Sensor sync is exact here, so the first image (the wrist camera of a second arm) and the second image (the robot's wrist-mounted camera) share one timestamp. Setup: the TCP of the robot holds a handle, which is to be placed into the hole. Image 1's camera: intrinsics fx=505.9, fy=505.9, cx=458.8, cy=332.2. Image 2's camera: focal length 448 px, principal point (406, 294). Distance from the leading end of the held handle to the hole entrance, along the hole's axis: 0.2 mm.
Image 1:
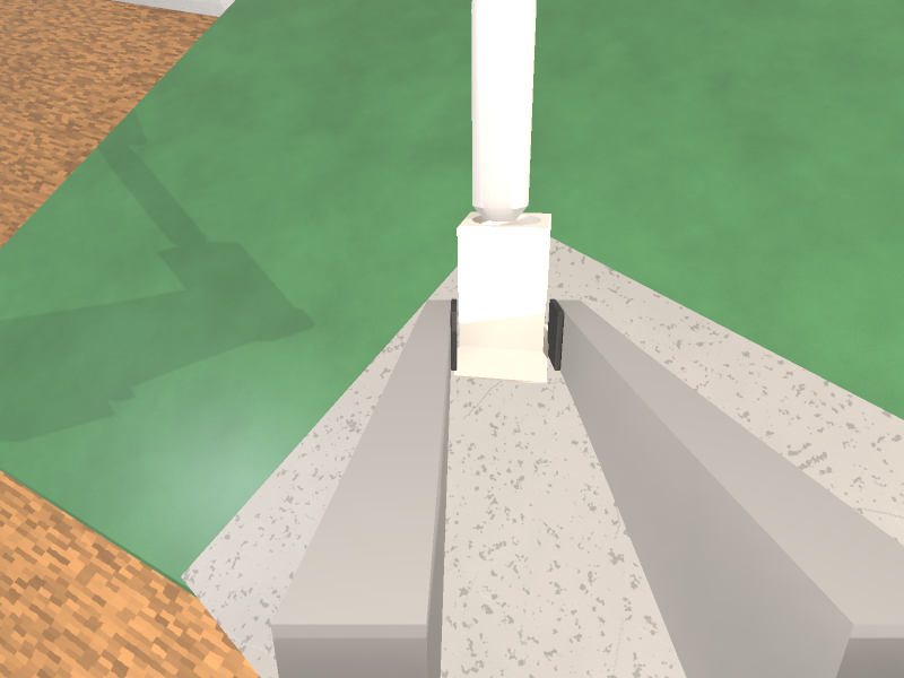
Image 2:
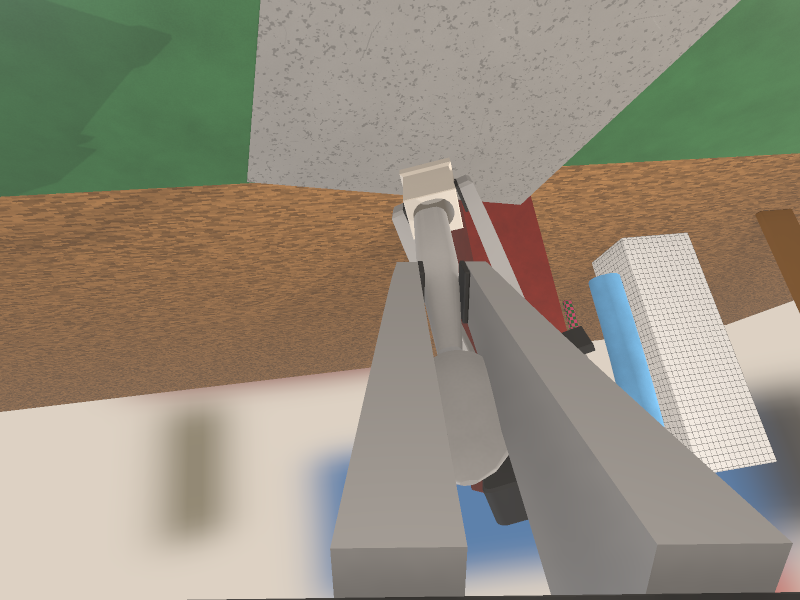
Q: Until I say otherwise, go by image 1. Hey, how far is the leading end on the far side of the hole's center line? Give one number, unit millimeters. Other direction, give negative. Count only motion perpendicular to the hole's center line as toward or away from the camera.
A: 0.0

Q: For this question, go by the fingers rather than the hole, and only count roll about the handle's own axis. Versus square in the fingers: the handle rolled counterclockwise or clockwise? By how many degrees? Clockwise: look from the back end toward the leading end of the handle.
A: 14.1° counterclockwise

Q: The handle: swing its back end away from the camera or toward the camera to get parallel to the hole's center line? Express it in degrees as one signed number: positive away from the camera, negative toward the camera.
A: 0.0

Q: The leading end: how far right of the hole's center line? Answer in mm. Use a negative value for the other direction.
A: -1.9

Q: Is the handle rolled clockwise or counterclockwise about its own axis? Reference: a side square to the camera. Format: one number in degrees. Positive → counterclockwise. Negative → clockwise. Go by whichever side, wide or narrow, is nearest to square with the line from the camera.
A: -6.3

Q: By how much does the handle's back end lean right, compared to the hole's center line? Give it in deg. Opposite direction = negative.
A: +0.1
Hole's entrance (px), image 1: (506, 219)
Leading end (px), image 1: (499, 218)
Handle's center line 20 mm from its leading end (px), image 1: (501, 144)
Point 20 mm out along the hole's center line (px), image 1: (508, 144)
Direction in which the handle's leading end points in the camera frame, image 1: [0.02, 0.91, 0.41]
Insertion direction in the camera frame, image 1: [0.02, 0.91, 0.41]
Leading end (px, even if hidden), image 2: (430, 216)
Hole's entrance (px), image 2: (433, 214)
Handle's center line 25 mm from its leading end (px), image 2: (433, 238)
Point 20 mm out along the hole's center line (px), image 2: (436, 232)
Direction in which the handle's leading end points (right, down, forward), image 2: [-0.01, -0.53, 0.85]
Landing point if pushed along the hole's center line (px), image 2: (430, 216)
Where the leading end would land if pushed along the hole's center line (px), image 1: (499, 219)

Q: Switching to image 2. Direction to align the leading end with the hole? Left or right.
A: Right
